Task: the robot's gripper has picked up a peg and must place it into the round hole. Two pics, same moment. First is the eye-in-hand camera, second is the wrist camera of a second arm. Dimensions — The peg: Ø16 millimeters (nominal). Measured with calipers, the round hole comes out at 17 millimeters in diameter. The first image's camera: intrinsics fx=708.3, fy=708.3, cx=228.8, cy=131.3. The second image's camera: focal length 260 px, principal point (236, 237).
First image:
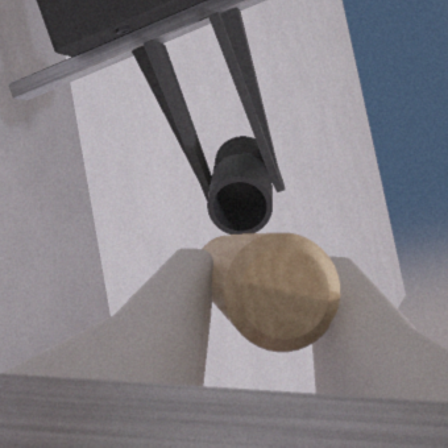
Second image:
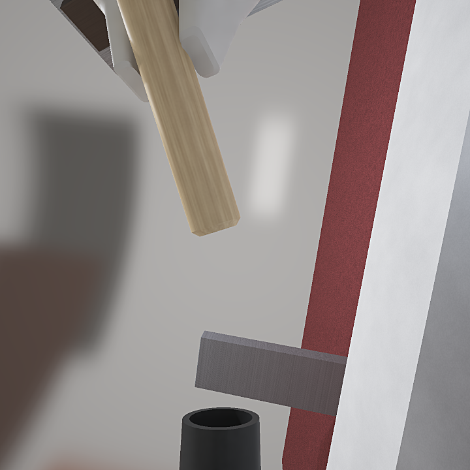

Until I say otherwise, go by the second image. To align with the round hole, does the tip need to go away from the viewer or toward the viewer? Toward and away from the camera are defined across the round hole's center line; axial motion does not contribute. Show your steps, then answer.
The second image: tip at (218, 230), round hole at (221, 417)
The first image: tip at (227, 268), round hole at (239, 206)
Let g be the gap along the axis, d the offset away from the second image's camera, and s the offset to the right in the second image
s ≈ -1.9 mm
In the second image it looks 48.0 mm out along the axis: 0.97 g + 0.24 d = 48.0
In the first image it looks 15.1 mm out along the axis: 0.43 g + 0.8 d + 0.42 s = 15.1
Solving: g = 51.4 mm, d = -7.8 mm
Final answer: Away

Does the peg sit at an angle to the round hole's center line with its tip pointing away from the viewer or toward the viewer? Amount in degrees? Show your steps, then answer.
If it were straight, the peg would be seen about 112° from end-on
It's seen about 90° from end-on
Its rear end leans 112 - 90 = 22° toward the viewer, so its tip points away from the viewer
Final answer: Away, 22°

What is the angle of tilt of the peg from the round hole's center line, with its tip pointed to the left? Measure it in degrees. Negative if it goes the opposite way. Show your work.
Tip at (218, 230)
50 mm back along its center line: (168, 73)
If it were straight, that would be at (220, 109)
The difference has a component of 46.9 px to the left
At about 2.95 px/mm, that's 46.9 / 2.95 = 15.9 mm
Its rear end leans asin(15.9 / 50) = 19° that way, so its tip points to the right
Final answer: -19

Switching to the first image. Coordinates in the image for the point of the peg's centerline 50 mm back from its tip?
(255, 280)

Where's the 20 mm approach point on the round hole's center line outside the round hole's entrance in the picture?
(237, 236)

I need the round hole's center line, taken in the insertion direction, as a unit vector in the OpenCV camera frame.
[0.05, -0.33, 0.94]

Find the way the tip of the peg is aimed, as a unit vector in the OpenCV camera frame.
[-0.10, 0.15, 0.98]

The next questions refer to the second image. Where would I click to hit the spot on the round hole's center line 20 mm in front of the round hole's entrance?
(222, 338)

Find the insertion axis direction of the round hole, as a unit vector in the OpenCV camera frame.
[0.00, 0.94, -0.35]

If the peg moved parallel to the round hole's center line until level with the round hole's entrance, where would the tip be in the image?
(213, 426)

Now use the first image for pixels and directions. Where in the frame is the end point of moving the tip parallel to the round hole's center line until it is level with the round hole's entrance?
(235, 183)
